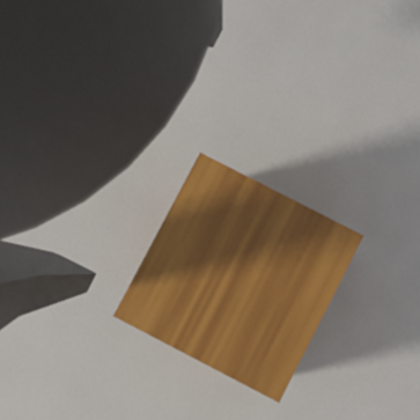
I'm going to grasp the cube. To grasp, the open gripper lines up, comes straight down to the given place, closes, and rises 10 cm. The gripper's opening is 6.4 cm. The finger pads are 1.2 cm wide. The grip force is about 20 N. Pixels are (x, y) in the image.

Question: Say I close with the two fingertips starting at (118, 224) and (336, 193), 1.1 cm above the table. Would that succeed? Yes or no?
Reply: No
